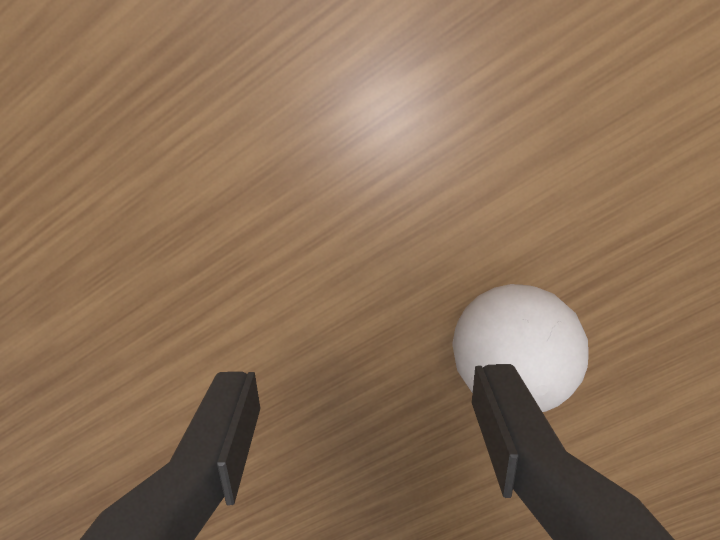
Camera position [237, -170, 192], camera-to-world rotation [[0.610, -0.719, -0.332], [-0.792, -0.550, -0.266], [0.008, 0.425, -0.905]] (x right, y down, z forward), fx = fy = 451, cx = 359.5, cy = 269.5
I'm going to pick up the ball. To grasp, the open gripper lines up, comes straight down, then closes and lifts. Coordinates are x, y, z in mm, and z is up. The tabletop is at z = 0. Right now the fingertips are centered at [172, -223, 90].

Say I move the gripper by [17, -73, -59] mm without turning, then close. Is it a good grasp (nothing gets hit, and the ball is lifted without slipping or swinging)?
Yes

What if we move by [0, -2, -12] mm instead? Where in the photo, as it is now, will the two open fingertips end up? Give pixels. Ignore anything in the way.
[271, 367] and [468, 362]

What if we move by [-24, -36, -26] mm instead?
[320, 428] and [482, 424]
